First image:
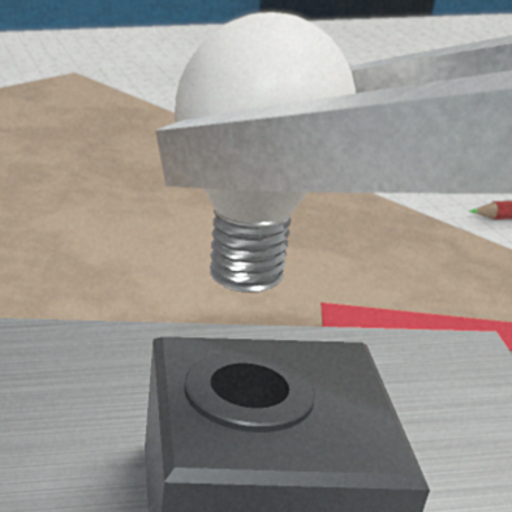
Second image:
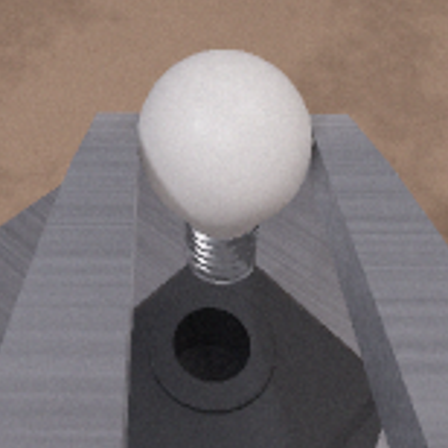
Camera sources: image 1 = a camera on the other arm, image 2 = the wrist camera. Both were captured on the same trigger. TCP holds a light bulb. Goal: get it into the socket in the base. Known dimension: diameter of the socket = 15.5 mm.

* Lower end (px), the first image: (246, 276)
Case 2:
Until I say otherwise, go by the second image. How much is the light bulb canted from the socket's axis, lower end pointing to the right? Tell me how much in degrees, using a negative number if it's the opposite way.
+2
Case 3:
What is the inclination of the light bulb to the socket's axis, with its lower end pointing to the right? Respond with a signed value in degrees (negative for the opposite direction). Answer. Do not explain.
+2
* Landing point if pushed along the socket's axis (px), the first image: (232, 372)
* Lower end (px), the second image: (220, 254)
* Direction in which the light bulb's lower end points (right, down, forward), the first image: [0.02, 0.81, 0.58]
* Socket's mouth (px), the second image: (211, 343)
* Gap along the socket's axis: 22 mm
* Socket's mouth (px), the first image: (249, 384)
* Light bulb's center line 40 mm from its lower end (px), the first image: (268, 55)
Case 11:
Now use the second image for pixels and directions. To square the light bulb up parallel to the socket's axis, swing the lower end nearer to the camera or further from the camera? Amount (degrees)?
Further, 1°
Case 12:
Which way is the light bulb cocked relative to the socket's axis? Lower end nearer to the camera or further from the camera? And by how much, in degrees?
Nearer, 1°
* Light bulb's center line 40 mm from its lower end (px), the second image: (225, 100)
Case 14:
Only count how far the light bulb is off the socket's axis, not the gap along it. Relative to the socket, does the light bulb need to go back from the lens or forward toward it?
Forward toward the lens, 5 mm.
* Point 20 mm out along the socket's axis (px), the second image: (216, 284)
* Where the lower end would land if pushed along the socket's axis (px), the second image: (215, 320)
